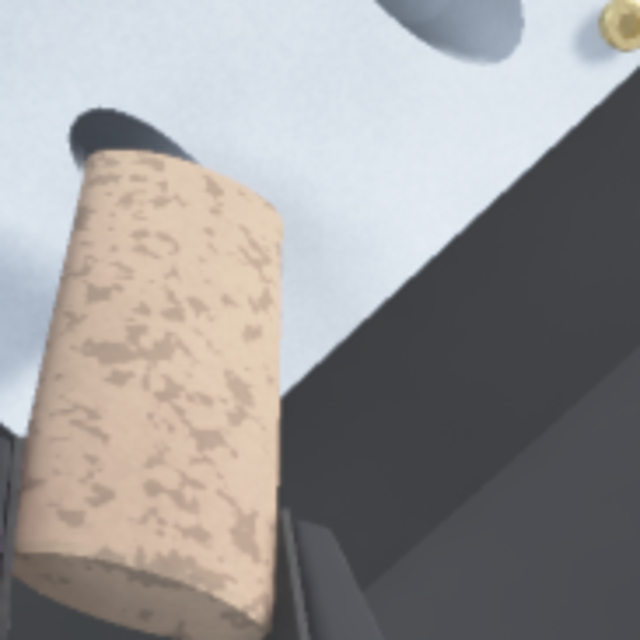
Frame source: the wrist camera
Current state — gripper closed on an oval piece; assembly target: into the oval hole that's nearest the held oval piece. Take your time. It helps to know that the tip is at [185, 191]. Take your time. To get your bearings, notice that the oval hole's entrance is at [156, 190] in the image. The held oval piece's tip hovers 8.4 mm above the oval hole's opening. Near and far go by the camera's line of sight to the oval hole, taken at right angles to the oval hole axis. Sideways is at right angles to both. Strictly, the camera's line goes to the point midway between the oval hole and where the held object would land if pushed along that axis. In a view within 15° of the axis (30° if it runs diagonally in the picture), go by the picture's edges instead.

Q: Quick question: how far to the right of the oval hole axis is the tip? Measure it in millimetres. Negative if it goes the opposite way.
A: 2.7
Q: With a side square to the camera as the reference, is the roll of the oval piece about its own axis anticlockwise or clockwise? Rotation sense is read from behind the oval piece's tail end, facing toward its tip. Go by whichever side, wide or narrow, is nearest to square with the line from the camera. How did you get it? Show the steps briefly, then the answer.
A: Across its tip, its midline runs from [96, 161] to [273, 222]
Square to the camera, that would run from [91, 180] to [279, 202]
So it's rolled about 15° clockwise
Answer: Clockwise
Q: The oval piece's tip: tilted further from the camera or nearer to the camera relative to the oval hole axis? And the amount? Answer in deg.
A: Nearer, 8°
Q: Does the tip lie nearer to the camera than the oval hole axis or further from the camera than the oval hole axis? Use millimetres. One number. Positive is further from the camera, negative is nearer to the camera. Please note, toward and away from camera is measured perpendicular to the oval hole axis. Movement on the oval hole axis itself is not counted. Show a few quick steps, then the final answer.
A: Tip at [185, 191], oval hole at [156, 190]
Gap along the axis ≈ 8.4 mm
Pushed straight in, it lands at [172, 169]
Its miss has a component of 11.4 px nearer to the camera
Scale that way ≈ 8.5 px/mm
Offset = 11.4 / 8.5 = 1.3 mm
Answer: -1.3
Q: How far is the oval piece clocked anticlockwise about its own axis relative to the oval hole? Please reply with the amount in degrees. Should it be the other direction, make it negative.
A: 27
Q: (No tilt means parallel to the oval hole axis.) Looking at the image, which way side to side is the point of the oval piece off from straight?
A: Right
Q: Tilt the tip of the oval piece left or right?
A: Left
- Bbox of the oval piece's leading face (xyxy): [93, 151, 276, 230]
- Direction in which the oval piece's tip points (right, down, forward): [0.09, -0.71, 0.69]
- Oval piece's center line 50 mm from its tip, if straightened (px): [296, 391]
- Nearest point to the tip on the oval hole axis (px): [168, 213]
